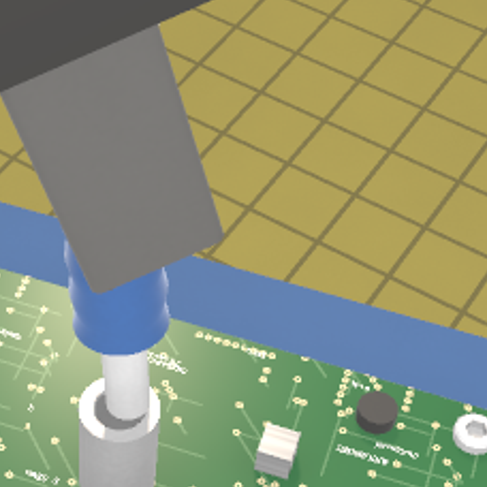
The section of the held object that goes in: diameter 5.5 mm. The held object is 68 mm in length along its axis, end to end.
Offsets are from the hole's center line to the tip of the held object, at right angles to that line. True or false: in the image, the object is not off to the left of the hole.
True

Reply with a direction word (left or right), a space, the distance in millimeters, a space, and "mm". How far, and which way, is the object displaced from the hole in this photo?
right 1 mm

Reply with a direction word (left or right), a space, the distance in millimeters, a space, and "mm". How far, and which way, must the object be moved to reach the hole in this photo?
left 1 mm

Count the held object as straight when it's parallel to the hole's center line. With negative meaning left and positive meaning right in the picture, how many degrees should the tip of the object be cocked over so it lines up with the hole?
-5°

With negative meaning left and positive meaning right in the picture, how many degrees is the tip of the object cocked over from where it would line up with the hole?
5°

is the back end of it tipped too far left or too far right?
left

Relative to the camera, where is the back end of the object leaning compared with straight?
Away from the camera
